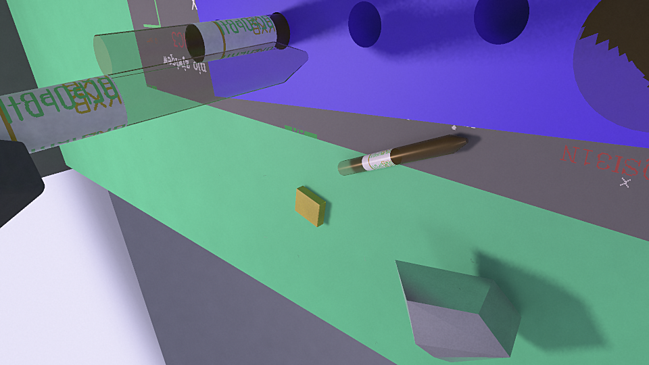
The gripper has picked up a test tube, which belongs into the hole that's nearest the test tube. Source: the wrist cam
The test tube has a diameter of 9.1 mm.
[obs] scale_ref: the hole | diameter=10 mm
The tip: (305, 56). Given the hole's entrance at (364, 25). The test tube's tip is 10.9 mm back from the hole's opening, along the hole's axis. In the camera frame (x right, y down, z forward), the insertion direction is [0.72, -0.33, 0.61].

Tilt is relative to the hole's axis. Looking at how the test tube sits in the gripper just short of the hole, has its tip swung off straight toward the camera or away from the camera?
Its tip has swung 2° toward the camera.
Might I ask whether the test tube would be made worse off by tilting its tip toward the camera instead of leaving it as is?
Yes
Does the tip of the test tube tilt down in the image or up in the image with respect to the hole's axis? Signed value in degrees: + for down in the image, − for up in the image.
-1
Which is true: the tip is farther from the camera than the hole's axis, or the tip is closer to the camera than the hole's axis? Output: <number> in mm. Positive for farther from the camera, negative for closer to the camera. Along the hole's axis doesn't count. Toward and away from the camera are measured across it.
+10
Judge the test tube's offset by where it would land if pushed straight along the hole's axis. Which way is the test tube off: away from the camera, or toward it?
away
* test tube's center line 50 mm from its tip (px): (73, 111)
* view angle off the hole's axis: 41°
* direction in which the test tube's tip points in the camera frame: [0.73, -0.35, 0.58]
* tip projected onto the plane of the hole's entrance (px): (337, 49)
